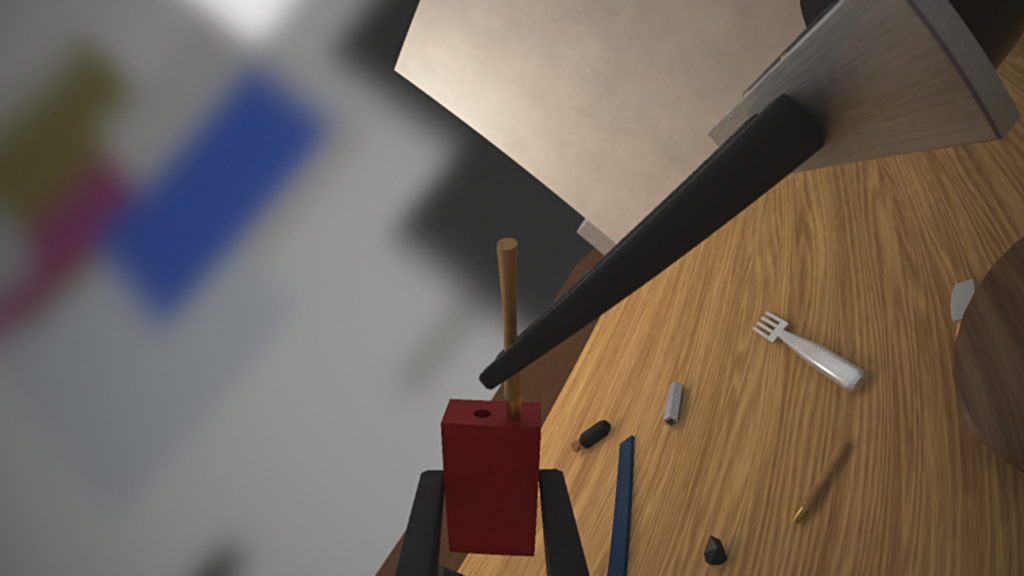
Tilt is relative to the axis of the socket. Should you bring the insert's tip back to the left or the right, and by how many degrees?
The left, 3°
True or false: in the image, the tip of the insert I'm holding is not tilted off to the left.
True
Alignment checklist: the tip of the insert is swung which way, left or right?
right
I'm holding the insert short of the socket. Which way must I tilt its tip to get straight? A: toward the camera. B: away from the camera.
A
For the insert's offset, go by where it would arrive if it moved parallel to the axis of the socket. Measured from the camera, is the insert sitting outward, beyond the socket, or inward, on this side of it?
Inward
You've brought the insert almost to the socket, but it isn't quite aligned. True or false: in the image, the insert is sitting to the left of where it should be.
False
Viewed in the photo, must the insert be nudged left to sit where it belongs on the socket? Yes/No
Yes
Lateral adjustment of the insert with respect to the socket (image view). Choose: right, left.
Left
